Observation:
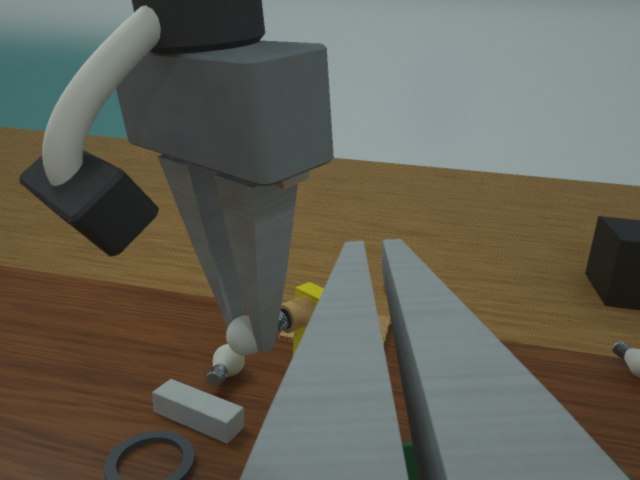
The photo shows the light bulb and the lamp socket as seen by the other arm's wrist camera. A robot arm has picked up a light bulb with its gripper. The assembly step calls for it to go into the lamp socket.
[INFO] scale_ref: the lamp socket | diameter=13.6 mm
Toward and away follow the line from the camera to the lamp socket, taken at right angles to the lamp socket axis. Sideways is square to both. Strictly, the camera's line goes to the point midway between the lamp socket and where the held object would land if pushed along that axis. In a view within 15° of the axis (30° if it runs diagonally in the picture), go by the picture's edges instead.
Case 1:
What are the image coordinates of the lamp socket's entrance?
[284, 319]

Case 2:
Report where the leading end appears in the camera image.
[282, 319]

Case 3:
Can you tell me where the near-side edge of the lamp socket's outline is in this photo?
[290, 316]

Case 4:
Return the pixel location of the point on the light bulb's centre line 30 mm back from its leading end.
[240, 337]

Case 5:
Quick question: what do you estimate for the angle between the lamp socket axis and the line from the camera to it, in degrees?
54°

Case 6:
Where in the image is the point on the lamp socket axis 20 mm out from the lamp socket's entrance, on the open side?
[259, 329]

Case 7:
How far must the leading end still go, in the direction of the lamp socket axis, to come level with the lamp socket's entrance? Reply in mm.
2.0 mm

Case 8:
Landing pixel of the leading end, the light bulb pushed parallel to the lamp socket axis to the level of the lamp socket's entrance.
[284, 318]

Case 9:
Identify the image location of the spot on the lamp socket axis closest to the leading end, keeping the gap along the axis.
[282, 320]

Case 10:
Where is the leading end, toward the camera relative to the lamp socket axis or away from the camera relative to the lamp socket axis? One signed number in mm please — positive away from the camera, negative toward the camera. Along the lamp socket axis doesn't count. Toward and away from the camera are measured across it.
-0.2

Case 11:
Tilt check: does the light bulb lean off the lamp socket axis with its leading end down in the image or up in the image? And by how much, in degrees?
Up, 1°

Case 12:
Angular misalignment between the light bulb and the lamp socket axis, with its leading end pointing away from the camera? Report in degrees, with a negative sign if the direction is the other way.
-6

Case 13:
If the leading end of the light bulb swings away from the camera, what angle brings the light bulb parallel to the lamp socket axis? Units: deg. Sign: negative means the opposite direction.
+6
